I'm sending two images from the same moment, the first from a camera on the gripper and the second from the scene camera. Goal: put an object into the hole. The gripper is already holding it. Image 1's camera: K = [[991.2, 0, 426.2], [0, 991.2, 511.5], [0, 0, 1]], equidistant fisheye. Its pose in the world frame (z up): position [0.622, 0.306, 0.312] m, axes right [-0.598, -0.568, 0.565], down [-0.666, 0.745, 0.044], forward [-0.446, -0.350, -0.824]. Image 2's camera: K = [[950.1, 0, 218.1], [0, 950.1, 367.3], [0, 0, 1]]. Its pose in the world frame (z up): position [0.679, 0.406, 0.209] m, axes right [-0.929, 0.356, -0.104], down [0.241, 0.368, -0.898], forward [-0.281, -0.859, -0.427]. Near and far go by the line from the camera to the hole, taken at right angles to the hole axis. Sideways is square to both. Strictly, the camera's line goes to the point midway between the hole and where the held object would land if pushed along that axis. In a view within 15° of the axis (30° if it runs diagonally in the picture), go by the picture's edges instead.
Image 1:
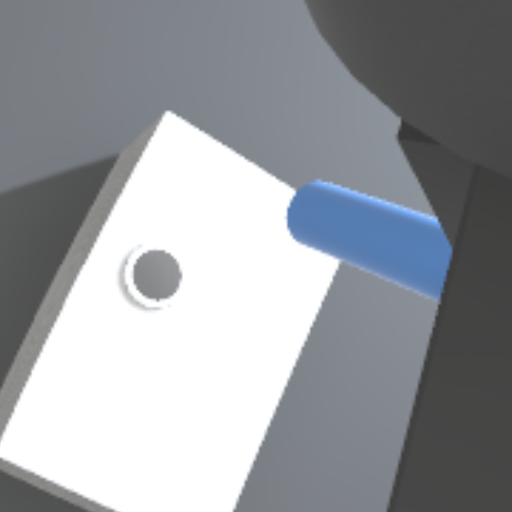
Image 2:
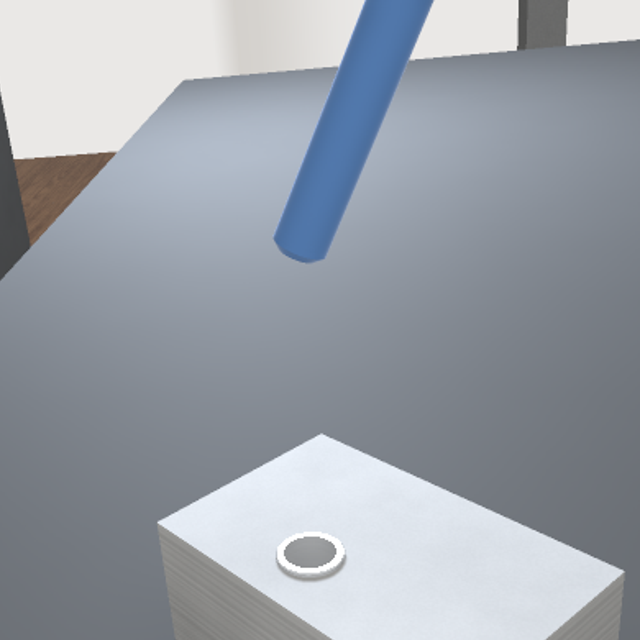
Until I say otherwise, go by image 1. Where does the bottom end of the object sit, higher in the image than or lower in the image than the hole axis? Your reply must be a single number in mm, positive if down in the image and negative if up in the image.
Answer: 2.5
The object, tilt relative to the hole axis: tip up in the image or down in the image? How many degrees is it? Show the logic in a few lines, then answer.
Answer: Tip at (309, 211)
30 mm back along its center line: (400, 245)
If it were straight, that would be at (387, 177)
The difference has a component of 68.2 px down in the image
At about 5.42 px/mm, that's 68.2 / 5.42 = 12.6 mm
Its tail end leans asin(12.6 / 30) = 25° that way, so its tip points up in the image
So: Up, 25 deg
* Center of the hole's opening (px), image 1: (157, 275)
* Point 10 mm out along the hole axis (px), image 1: (169, 268)
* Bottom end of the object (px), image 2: (296, 254)
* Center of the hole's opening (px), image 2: (310, 551)
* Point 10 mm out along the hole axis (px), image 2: (307, 522)
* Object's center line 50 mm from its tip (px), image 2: (378, 50)
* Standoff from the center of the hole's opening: 86.4 mm
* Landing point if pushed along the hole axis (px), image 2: (317, 545)
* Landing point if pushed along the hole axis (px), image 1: (167, 279)
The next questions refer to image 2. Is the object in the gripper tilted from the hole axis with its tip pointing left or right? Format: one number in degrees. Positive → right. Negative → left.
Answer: -25
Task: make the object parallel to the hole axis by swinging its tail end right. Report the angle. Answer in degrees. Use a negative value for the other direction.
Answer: -25
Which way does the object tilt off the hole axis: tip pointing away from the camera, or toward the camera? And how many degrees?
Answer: 0 deg
